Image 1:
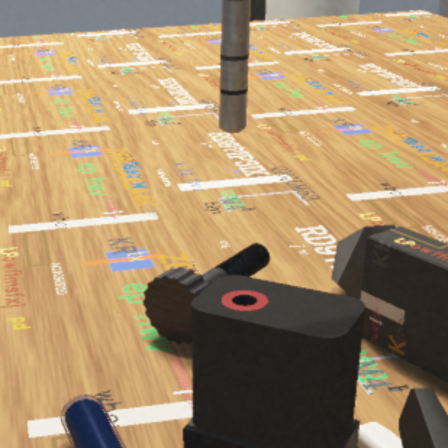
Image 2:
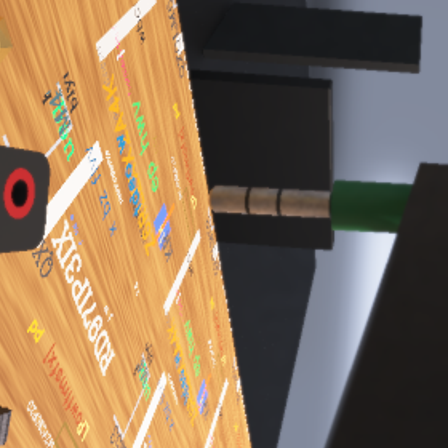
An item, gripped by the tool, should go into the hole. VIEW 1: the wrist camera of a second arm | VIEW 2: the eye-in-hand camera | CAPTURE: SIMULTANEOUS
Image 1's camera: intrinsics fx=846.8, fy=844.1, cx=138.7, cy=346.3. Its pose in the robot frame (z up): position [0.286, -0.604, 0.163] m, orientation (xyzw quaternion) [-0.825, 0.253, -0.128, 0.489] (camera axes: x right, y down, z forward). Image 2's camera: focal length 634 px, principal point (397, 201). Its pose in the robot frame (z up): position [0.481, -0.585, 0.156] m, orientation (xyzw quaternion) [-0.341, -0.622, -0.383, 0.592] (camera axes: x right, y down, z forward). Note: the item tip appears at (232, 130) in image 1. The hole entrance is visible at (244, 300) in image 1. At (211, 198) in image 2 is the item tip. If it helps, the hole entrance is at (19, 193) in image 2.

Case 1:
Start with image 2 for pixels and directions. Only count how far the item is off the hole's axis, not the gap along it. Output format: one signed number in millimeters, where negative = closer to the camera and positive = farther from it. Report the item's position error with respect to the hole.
3.4

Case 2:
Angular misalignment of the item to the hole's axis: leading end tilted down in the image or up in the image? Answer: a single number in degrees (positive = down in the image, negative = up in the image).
1.1

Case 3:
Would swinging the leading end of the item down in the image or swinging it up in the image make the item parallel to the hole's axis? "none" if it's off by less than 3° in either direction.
none

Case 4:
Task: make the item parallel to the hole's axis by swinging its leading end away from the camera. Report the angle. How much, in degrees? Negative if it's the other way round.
-1.3
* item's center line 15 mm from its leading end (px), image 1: (234, 64)
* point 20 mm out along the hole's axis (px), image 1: (246, 228)
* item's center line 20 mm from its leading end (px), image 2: (293, 202)
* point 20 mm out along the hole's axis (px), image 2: (103, 199)
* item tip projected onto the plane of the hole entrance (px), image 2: (28, 185)
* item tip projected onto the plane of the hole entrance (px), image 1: (229, 301)
